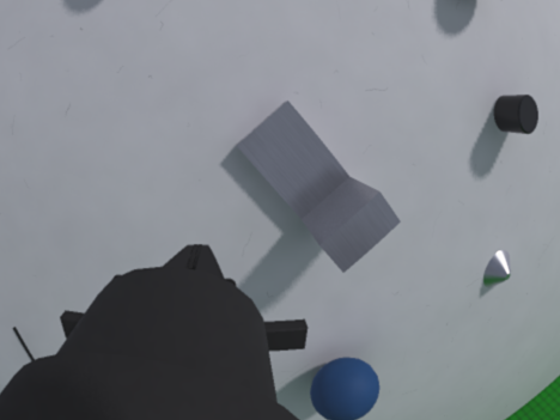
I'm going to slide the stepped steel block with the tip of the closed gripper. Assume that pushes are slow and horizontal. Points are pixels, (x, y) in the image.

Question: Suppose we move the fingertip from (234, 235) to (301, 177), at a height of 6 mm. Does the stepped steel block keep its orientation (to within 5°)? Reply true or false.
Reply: false
